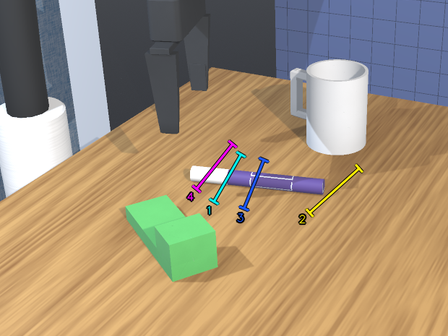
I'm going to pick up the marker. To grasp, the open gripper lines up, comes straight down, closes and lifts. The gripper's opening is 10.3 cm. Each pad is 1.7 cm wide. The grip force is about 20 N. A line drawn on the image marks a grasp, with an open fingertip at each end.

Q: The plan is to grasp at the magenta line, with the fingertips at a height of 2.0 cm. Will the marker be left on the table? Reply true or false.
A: true
